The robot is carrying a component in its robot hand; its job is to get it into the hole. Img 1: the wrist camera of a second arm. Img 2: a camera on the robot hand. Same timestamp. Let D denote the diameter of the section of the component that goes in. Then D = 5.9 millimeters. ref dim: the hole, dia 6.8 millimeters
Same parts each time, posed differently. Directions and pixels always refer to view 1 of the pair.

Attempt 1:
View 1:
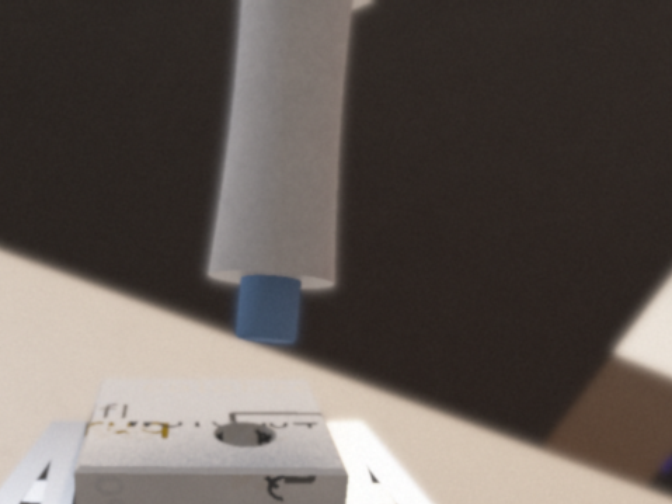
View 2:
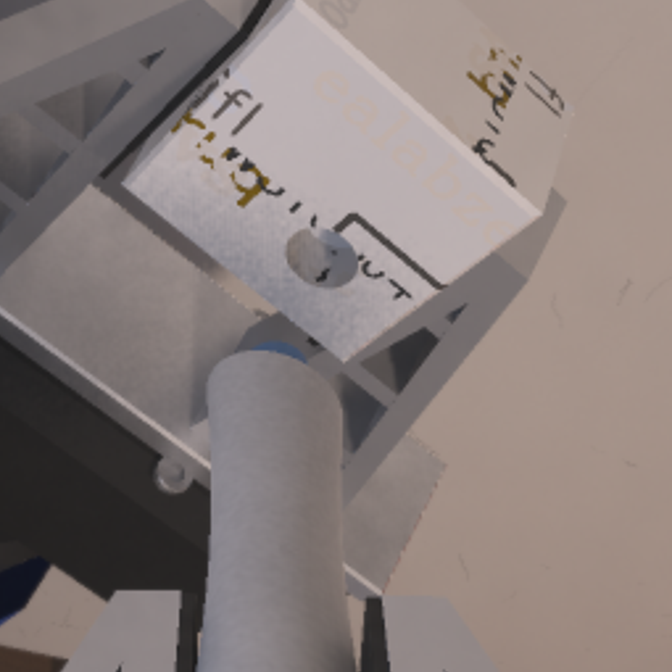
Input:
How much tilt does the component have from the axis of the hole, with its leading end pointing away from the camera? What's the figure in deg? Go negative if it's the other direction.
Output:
-22

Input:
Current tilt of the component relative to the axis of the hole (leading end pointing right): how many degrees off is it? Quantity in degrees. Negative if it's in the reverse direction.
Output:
-3
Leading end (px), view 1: (265, 340)
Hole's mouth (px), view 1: (244, 434)
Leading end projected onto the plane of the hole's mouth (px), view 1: (260, 447)

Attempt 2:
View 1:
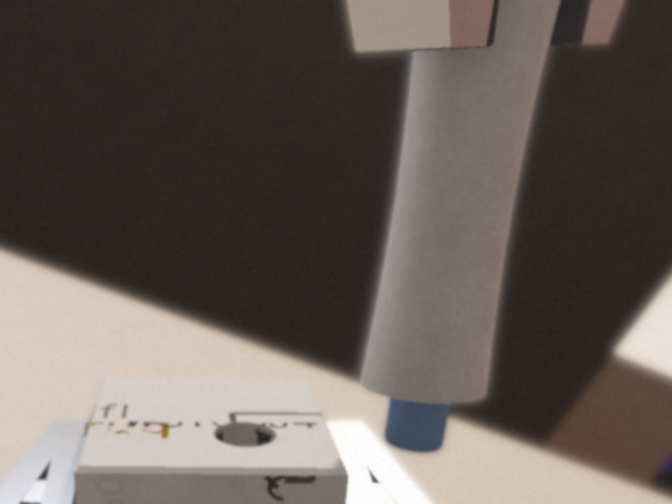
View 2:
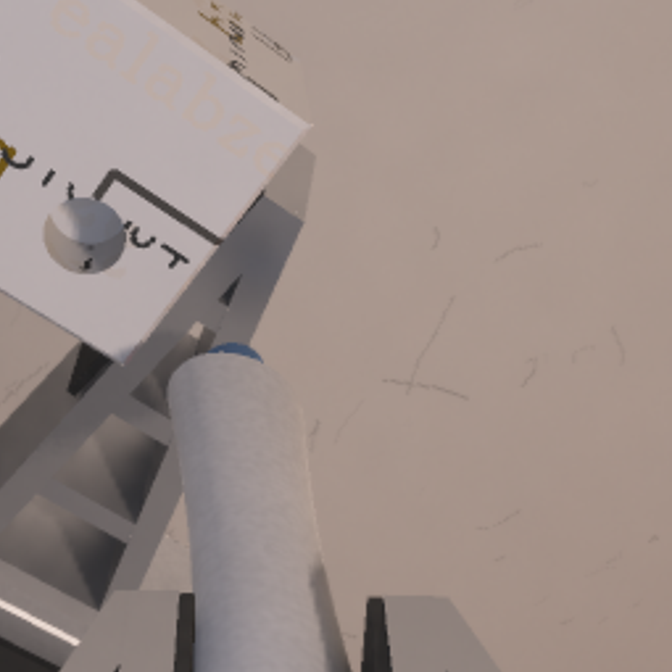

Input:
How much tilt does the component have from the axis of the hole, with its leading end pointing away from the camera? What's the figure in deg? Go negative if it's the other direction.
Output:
-2

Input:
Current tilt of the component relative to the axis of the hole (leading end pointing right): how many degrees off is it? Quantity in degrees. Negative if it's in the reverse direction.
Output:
-2
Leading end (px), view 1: (412, 442)
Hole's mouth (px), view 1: (244, 434)
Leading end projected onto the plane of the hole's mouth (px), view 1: (412, 447)

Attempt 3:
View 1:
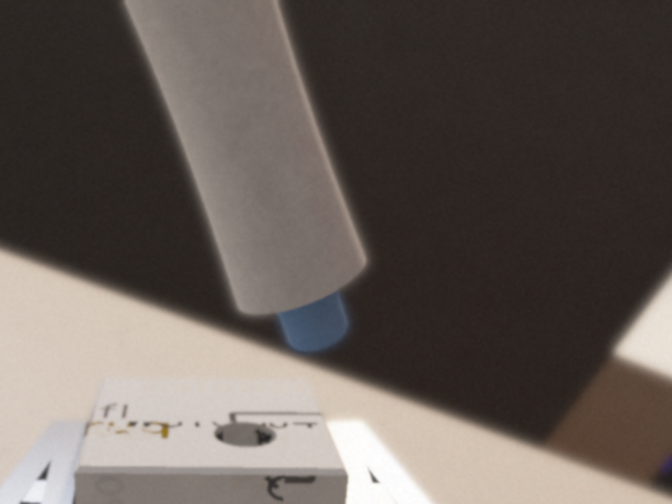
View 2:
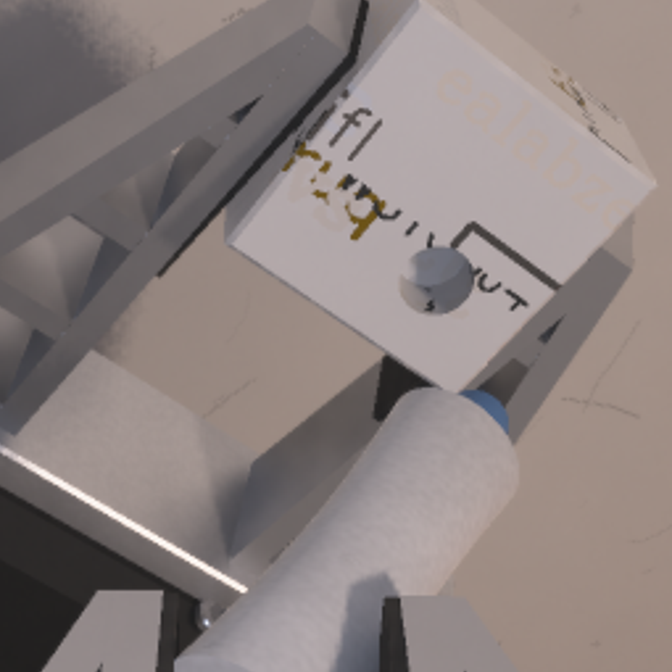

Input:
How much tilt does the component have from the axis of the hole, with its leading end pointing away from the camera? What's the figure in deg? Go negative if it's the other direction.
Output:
15

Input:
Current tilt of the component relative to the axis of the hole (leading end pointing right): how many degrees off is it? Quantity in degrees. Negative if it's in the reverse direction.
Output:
21
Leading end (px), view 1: (318, 334)
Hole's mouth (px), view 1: (244, 434)
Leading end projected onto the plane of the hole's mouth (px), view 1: (309, 450)
